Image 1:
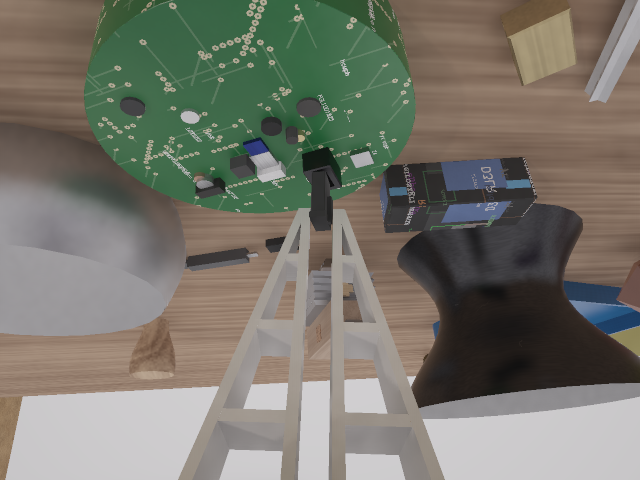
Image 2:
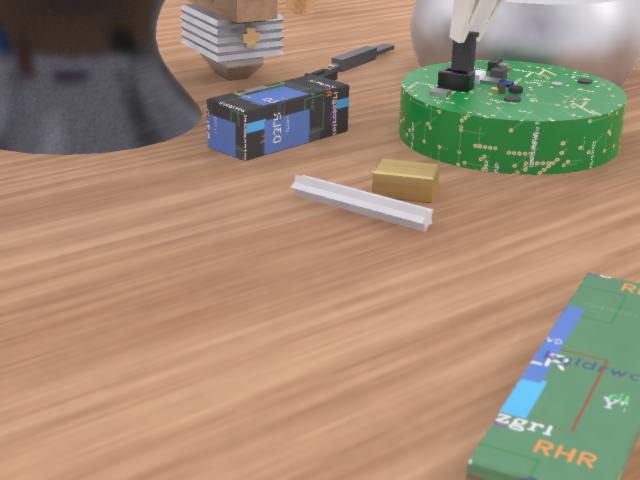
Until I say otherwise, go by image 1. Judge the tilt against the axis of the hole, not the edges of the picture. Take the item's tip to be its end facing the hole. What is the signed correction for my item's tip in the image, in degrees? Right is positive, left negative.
-5°
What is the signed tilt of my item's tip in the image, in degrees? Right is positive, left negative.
5°
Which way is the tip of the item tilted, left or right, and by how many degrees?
Right, 5 degrees
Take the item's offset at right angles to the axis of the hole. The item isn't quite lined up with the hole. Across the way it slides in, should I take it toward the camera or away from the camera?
away
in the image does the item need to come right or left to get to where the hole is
right
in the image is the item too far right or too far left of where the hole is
too far left
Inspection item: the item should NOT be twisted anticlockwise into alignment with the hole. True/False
False
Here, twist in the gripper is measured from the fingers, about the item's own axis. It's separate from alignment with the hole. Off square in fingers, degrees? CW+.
-11°
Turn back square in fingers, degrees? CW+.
+11°
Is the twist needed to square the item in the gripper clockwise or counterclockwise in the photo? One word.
clockwise
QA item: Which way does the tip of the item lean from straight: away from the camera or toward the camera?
The tip leans 3° toward the camera.
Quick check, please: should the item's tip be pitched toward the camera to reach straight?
No
